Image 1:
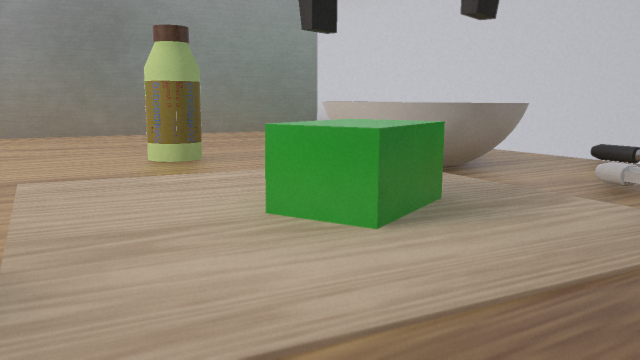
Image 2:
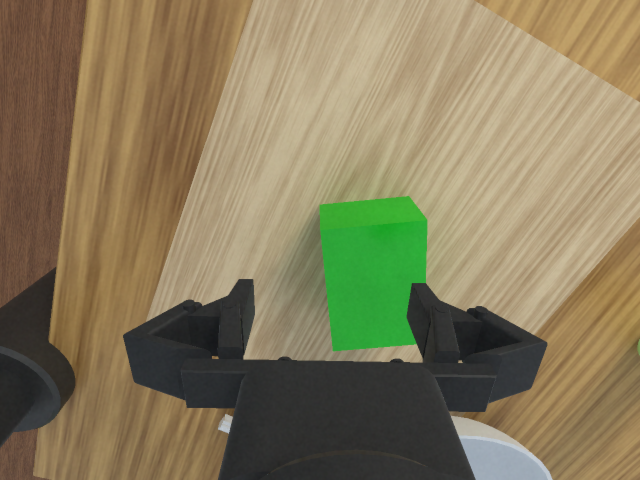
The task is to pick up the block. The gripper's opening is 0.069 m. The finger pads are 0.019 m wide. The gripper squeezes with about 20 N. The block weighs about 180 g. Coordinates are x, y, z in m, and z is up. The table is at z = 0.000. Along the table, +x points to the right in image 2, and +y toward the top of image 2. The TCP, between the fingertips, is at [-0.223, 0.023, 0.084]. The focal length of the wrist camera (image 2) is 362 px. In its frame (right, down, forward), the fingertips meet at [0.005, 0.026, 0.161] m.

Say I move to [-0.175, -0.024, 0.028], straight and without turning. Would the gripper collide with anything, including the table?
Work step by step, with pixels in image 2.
Path of the gripper's tip: [332, 299] to [401, 312]
Height above the table: 0.084 m to 0.028 m
After 0.067 m, a finger hits the block at [329, 322].
Answer: Yes
